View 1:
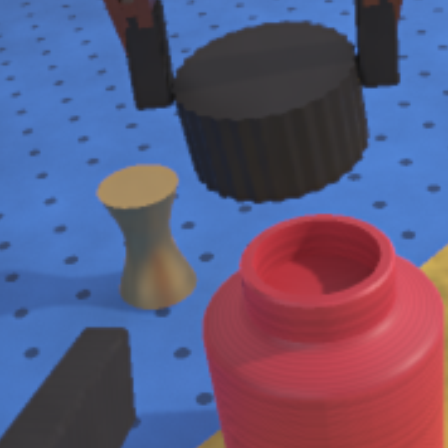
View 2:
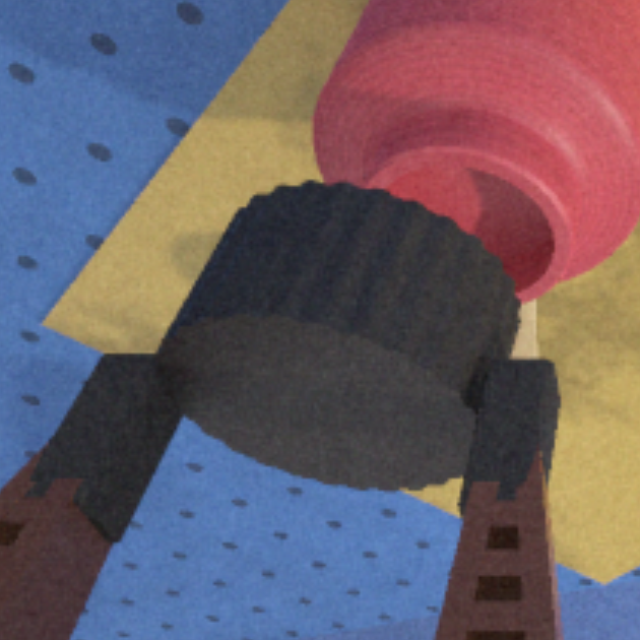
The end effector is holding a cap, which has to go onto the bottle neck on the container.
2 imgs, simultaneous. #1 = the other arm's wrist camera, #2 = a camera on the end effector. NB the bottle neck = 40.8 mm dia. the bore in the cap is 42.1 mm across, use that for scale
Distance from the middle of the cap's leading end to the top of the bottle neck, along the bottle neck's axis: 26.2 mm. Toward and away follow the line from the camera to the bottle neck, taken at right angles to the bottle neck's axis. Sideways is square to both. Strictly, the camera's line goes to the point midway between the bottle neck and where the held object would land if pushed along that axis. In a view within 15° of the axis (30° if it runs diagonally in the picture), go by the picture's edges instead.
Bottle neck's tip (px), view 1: [316, 255]
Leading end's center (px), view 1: [280, 147]
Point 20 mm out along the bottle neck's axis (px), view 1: [310, 190]
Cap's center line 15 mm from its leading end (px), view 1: [269, 98]
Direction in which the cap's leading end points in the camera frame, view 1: [0.13, 0.76, 0.63]
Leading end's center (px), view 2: [378, 285]
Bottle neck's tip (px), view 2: [464, 237]
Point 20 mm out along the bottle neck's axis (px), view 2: [443, 313]
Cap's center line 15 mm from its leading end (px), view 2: [346, 362]
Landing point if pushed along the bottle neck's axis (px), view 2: [415, 183]
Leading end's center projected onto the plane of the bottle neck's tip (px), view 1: [289, 231]
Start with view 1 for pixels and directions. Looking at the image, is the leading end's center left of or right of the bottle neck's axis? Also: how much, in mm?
6 mm left
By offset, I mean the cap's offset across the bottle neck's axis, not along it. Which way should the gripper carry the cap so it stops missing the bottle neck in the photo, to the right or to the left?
It should carry it to the right.
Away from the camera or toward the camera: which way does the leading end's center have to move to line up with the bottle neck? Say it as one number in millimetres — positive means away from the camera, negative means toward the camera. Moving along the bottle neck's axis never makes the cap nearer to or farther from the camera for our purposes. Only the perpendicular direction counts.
-13
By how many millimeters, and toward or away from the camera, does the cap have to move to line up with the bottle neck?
13 mm toward the camera.
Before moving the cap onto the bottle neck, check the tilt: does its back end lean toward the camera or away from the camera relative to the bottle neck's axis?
Toward
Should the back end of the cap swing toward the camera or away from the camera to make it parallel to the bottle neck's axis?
Away
